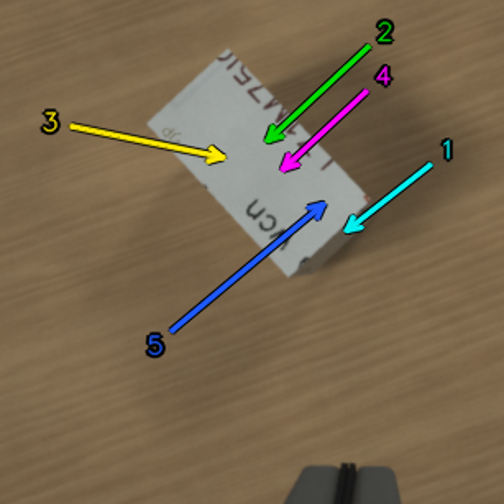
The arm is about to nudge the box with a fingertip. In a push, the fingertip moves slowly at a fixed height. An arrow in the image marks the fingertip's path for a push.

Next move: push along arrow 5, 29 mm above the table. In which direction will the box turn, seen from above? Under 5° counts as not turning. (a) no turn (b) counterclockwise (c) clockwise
b
